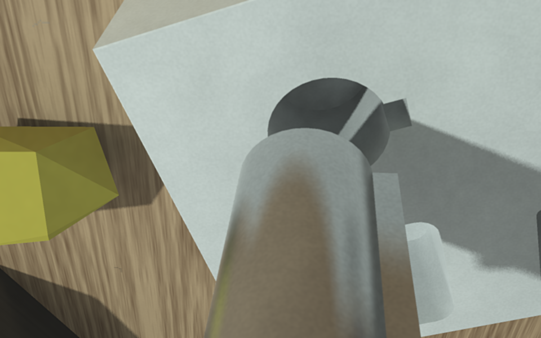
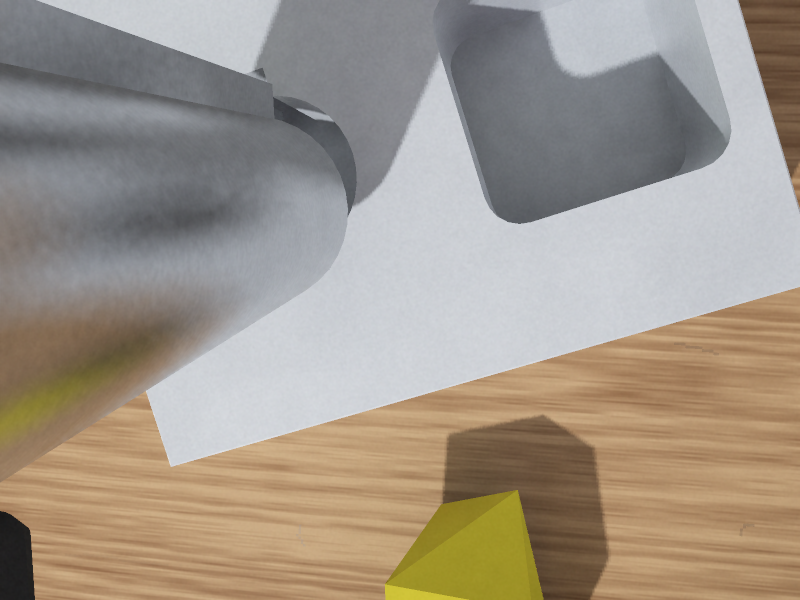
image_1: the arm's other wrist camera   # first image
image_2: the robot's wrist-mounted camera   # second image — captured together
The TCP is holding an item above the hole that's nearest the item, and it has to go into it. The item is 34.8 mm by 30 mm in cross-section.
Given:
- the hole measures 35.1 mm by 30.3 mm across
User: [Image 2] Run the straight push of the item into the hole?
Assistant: Not yet. Tilt the item's tail end 4° up in the image, pivoting on its tip. Roll it 16° counterclockwise, as seen from its tail end. Shift the item 6 mm up in the image and 3 mm away from the camera. Then push it straight in.
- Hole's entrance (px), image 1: x=328, y=132
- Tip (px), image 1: x=305, y=184
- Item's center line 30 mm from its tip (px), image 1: x=299, y=286
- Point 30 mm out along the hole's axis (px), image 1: x=338, y=210
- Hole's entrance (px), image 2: x=275, y=179
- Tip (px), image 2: x=256, y=211
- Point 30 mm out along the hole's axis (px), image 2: x=215, y=167
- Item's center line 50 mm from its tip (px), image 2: x=109, y=238
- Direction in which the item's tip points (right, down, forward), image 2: [0.12, -0.16, 0.98]
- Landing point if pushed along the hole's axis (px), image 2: x=288, y=213
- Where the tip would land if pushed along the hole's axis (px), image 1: x=303, y=140
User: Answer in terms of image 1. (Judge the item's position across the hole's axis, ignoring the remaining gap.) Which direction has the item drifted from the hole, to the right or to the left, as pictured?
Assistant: It has drifted to the left.
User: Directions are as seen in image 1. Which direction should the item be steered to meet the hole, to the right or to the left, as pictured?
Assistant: It should be steered to the right.
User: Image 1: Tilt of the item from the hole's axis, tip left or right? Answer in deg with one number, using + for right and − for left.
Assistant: +5
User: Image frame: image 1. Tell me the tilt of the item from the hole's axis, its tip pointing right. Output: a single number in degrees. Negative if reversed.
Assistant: +5
